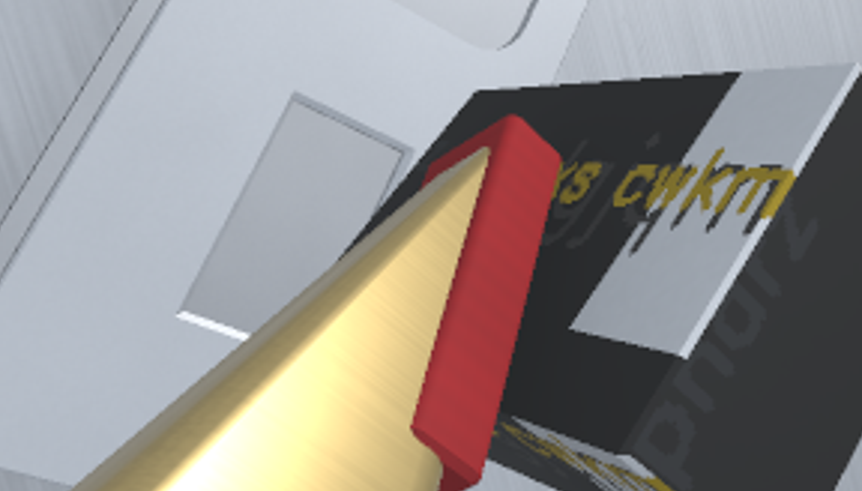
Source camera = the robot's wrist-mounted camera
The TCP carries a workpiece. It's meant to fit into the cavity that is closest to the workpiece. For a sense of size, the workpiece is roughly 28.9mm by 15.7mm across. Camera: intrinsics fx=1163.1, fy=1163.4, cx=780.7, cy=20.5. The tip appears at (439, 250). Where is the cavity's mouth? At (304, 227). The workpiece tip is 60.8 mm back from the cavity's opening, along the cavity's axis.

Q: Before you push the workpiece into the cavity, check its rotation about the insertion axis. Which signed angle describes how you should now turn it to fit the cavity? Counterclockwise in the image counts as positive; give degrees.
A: +14.8°

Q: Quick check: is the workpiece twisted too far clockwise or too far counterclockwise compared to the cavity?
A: clockwise

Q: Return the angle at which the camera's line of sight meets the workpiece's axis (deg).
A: 25.0 deg

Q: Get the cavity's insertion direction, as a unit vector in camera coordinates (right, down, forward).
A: [-0.65, 0.08, 0.76]

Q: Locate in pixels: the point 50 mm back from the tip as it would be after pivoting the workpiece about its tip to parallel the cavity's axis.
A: (756, 303)

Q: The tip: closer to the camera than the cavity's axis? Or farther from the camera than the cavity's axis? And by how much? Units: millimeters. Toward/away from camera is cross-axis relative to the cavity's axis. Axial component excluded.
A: Closer, 7.2 mm

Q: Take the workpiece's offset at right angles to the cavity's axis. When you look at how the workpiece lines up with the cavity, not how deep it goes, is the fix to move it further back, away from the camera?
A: Yes

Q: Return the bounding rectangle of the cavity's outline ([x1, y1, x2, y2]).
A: [185, 99, 408, 356]

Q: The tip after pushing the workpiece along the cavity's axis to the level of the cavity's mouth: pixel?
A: (252, 220)
